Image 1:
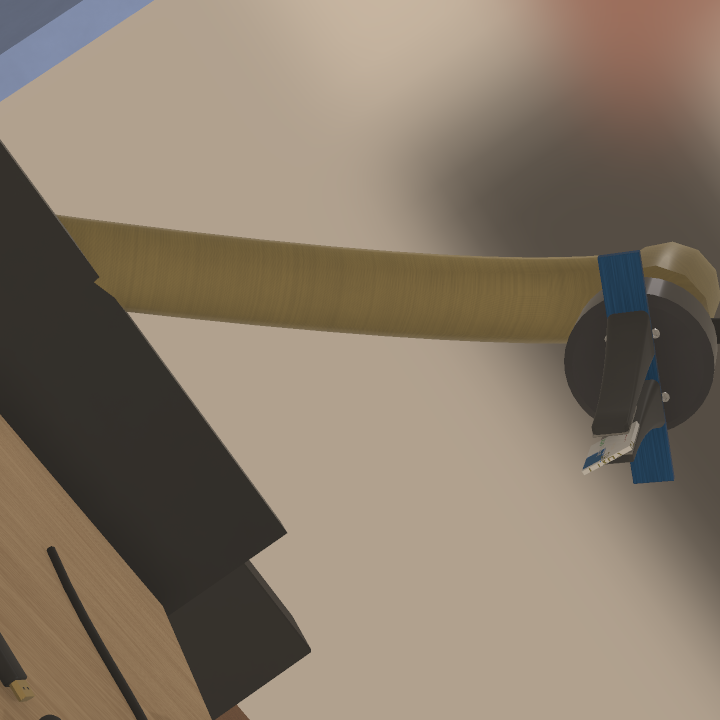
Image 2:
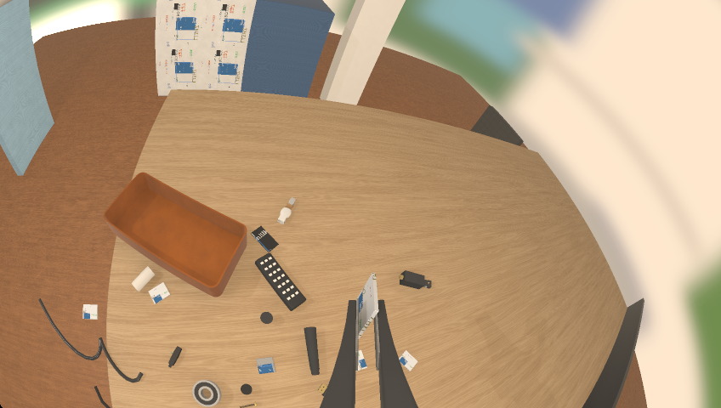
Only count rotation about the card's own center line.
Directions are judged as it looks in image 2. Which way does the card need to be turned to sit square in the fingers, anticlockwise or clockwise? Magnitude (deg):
23.8° anticlockwise
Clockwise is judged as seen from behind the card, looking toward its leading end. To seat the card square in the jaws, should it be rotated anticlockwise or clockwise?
anticlockwise
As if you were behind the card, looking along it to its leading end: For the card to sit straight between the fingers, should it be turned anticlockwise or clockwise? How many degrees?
23.8° anticlockwise
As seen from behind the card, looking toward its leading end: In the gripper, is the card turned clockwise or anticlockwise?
clockwise
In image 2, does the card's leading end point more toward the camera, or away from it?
away
